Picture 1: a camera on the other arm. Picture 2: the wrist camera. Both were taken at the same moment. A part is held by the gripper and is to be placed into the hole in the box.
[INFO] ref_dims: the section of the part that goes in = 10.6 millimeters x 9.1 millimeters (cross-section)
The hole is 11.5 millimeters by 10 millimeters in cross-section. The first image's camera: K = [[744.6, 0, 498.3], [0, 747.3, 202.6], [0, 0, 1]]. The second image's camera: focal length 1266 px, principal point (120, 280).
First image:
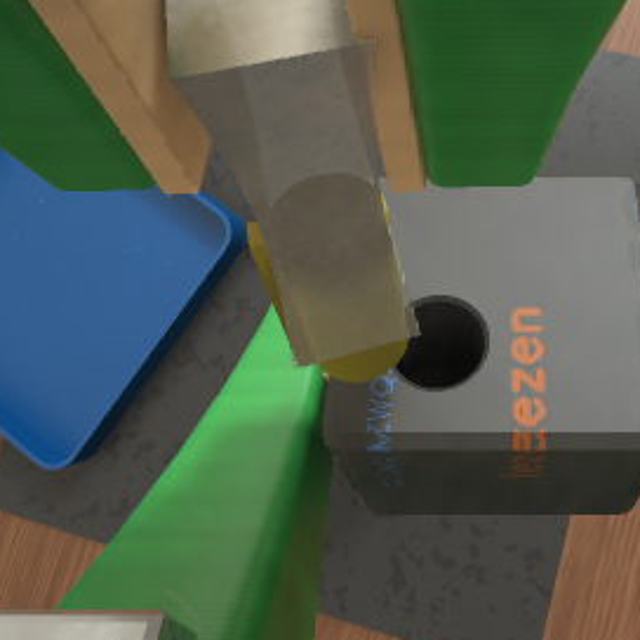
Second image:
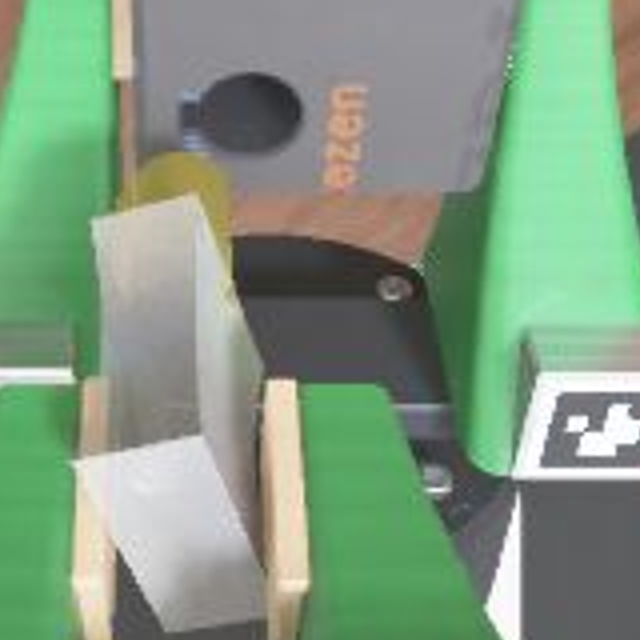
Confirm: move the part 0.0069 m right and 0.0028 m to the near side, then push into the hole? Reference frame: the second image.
No. Tilt the part's tail end 5° to the far side, pivoting on its leading end. Roll it 18° clockwise, as seen from its tail end. Then make that move, and slide it straight in.
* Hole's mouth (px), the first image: (437, 341)
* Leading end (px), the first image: (361, 340)
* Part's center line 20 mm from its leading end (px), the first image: (324, 205)
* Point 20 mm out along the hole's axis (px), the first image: (421, 239)
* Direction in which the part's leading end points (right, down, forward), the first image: [0.00, 0.65, 0.76]
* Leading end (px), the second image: (180, 188)
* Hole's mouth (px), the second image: (249, 118)
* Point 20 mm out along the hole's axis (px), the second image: (258, 263)
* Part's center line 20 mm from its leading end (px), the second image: (181, 331)
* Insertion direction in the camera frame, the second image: [0.03, -0.72, 0.69]
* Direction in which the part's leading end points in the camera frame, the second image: [0.03, -0.65, 0.76]
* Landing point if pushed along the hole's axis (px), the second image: (180, 143)
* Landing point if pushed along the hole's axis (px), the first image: (371, 369)
